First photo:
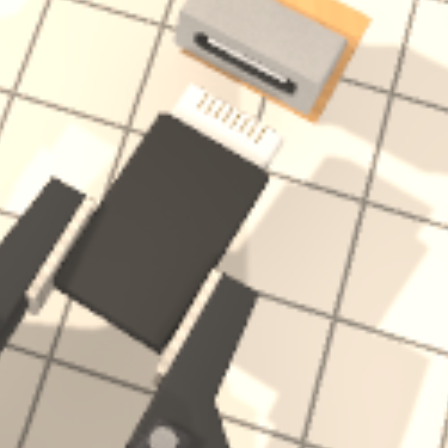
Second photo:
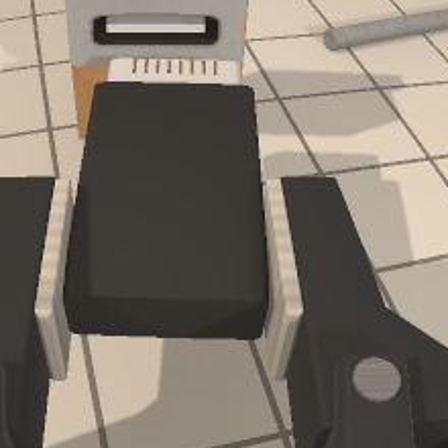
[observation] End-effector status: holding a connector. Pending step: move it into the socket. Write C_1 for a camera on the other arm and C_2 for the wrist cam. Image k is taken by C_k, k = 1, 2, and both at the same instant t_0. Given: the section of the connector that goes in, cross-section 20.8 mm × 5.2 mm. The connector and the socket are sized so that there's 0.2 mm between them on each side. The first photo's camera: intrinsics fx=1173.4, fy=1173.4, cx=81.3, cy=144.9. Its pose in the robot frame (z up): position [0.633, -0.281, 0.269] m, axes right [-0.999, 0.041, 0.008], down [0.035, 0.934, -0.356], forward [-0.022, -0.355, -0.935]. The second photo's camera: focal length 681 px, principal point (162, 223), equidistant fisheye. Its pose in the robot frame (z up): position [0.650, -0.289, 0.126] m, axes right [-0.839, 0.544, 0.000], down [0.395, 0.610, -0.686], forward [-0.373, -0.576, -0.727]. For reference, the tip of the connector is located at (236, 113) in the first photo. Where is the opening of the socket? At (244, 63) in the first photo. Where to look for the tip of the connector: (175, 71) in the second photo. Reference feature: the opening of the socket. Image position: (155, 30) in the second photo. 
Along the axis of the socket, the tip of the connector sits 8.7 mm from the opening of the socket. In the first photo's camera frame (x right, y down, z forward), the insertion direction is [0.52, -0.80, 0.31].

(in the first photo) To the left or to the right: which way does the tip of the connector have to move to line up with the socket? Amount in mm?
Left, 3.5 mm
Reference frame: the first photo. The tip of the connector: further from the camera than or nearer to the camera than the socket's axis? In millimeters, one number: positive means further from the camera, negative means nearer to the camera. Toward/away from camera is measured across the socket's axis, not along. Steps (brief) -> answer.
The first photo: tip at (236, 113), socket at (244, 63)
The second photo: tip at (175, 71), socket at (155, 30)
Let g be the gap along the axis, d the offset away from the first photo's camera, and s the offset to the right in the first photo
s ≈ 3.5 mm
In the first photo it looks 8.8 mm out along the axis: 0.9 g + 0.43 d = 8.8
In the second photo it looks 6.5 mm out along the axis: 0.51 g + 0.86 d + 0.05 s = 6.5
Solving: g = 8.7 mm, d = 2.2 mm
Answer: +2.2
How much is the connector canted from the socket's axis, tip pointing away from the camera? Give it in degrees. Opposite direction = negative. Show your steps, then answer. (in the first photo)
If it were straight, the connector would be seen about 67° from end-on
It's seen about 71° from end-on
Its back end leans 71 - 67 = 4° further from the camera, so its tip points nearer to the camera
Answer: -4
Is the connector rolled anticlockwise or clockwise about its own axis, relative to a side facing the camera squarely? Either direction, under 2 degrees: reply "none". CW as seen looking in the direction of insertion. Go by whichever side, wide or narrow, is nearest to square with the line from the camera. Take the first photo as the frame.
Anticlockwise
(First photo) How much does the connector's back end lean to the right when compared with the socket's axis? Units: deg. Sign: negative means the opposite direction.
-1
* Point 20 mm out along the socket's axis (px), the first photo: (193, 148)
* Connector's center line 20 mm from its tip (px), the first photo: (181, 199)
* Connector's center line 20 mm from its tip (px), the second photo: (171, 159)
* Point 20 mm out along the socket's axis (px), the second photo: (153, 100)
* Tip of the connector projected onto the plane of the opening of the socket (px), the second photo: (174, 43)
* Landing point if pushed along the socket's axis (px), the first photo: (257, 77)
